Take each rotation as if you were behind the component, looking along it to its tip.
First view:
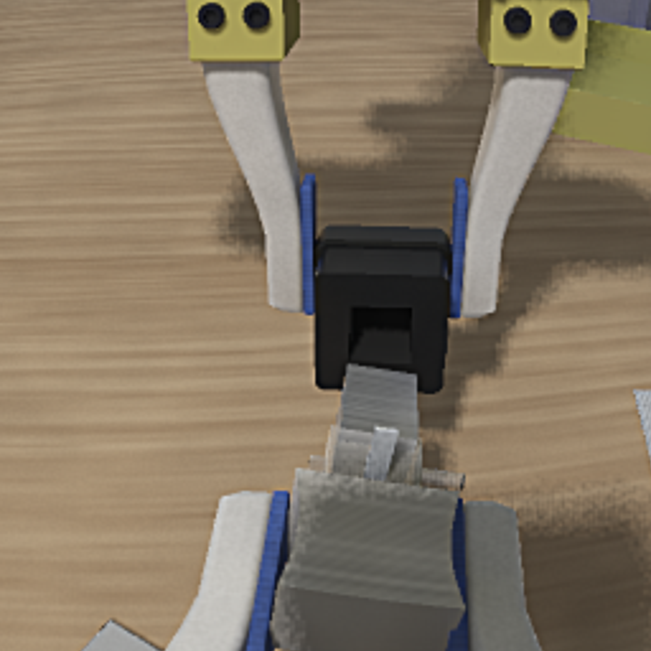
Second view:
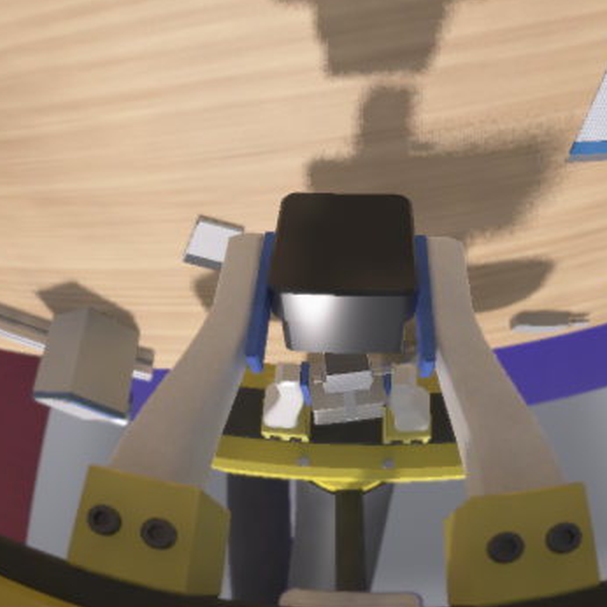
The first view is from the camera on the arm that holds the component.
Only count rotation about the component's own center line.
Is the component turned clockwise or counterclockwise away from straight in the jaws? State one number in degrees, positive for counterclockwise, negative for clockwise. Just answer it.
-9.3
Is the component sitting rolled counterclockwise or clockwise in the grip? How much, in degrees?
Clockwise, 9.3°
